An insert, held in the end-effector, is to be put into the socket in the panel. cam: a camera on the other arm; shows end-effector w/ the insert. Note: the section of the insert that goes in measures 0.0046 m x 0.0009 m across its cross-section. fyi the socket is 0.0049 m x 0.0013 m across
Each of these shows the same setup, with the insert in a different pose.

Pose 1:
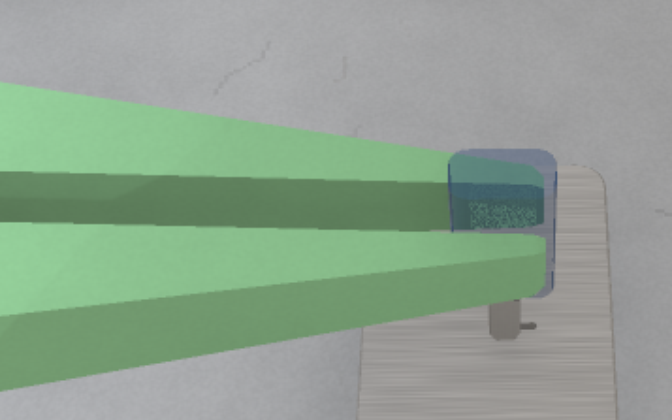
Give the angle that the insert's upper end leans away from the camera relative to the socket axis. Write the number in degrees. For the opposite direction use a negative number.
1
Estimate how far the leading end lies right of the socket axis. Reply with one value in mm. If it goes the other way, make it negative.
-2.3
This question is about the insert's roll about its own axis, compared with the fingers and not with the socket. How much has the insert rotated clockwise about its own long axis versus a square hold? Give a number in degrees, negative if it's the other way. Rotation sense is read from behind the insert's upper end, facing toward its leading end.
0

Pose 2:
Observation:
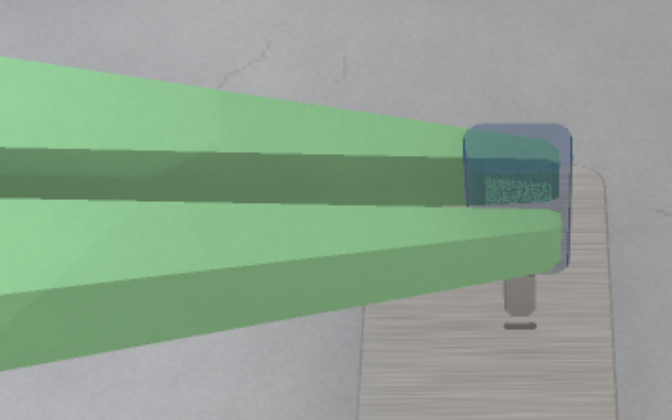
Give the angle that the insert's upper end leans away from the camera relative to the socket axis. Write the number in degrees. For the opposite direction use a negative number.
0
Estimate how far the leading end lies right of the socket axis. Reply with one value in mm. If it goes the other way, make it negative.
0.0
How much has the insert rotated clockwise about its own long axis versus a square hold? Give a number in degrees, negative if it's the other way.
0

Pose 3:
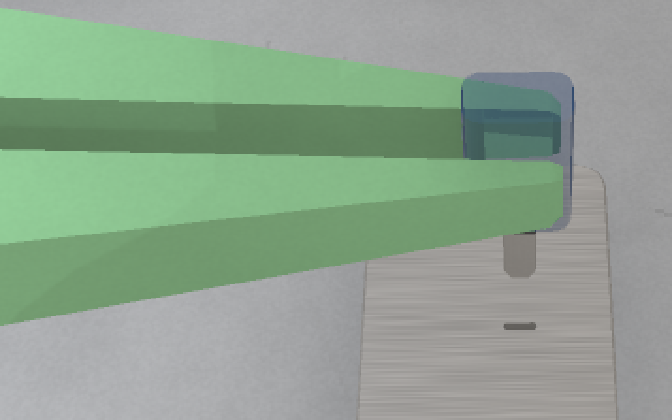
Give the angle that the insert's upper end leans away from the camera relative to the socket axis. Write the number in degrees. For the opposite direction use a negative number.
0
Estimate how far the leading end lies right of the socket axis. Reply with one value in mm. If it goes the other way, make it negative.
0.1
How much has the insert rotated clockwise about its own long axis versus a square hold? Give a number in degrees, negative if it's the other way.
0

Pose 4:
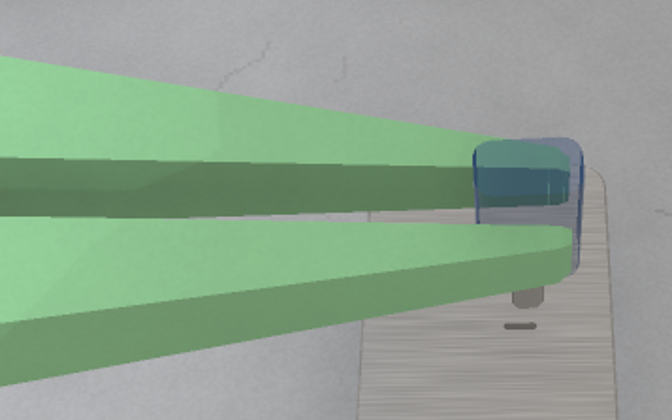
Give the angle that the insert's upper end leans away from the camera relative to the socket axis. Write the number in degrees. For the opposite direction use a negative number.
-7
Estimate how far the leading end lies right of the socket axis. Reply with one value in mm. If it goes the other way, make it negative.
1.1
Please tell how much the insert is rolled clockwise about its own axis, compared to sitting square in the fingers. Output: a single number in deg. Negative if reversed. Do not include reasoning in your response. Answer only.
-3

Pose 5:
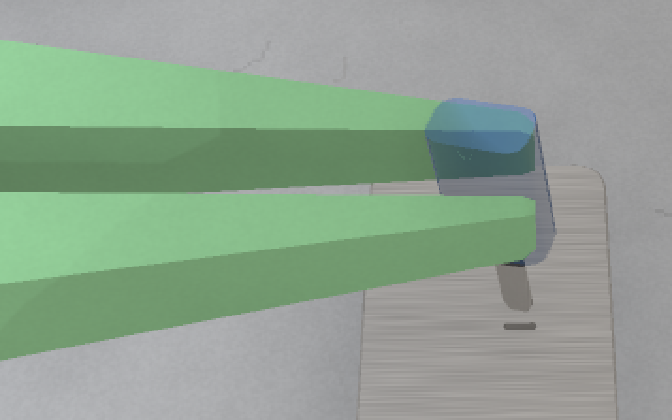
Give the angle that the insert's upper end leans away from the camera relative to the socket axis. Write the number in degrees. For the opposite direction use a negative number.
5
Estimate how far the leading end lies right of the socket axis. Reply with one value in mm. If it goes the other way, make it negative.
-0.1
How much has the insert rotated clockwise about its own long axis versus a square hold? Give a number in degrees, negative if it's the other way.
19

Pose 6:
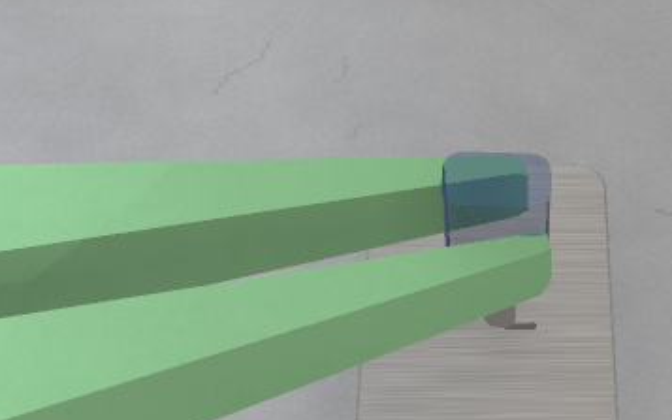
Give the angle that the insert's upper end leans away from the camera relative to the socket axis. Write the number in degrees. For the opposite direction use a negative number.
-4
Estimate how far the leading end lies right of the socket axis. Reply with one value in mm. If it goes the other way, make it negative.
-3.0
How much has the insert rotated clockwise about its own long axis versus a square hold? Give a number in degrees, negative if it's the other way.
16
